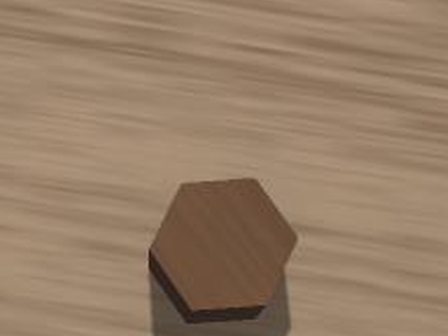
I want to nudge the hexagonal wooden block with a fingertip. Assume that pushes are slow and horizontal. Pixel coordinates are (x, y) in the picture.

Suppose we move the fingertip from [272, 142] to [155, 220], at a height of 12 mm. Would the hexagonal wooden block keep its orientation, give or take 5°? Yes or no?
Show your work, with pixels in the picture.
In the picture, it goes mostly left.
The center of mass is at [219, 254]. Projected to the push's height, it's at [217, 258].
The push's line passes above the center of mass.
Pushing left, above the center of mass, turns it counterclockwise.
Answer: No
